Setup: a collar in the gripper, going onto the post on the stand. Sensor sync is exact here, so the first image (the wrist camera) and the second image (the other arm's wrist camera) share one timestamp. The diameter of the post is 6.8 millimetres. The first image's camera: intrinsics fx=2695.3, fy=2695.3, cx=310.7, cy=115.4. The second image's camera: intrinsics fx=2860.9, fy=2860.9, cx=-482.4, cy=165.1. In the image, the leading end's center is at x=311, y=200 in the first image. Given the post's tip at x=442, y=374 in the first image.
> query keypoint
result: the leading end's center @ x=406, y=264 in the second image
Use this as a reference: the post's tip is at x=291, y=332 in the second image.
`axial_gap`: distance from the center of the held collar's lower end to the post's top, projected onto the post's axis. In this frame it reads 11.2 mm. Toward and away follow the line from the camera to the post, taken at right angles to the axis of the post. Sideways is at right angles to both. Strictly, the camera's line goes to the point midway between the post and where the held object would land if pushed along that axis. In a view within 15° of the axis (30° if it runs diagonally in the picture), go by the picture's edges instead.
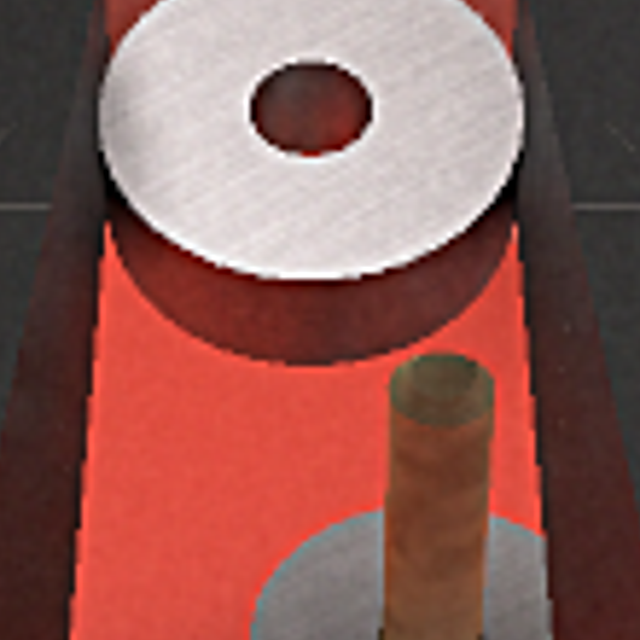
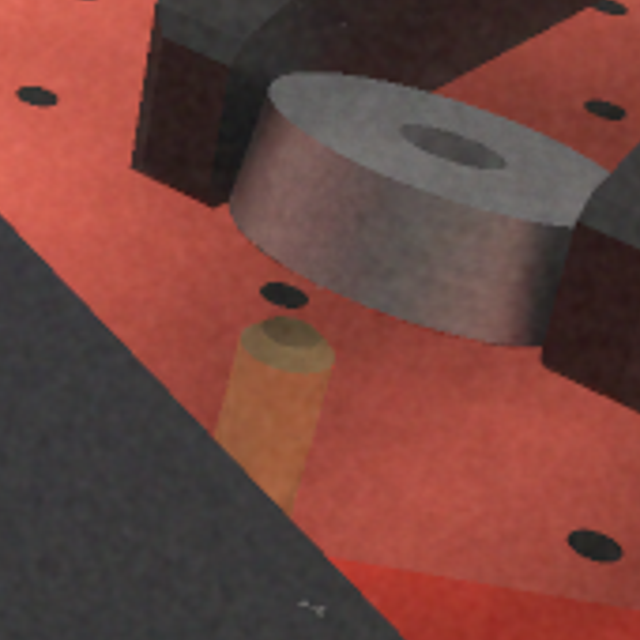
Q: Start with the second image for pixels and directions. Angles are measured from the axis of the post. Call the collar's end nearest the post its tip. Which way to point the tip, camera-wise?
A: Away from the camera.
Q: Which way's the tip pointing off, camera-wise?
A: Toward the camera.
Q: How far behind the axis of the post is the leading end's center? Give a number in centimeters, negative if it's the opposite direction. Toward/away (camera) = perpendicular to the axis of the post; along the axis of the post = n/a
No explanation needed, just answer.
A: -0.65
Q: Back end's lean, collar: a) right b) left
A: a
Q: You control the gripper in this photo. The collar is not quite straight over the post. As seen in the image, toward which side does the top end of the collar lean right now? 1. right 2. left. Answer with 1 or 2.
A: 1
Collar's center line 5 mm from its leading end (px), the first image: x=311, y=149
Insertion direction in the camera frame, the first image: [0.00, 0.78, 0.63]
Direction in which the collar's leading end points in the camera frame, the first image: [0.00, 0.64, 0.77]
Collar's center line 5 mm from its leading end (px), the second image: x=432, y=198
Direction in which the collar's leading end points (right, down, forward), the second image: [-0.23, 0.91, 0.35]
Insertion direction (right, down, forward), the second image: [-0.09, 0.87, 0.49]
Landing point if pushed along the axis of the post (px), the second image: x=367, y=401
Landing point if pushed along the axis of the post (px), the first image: x=311, y=334
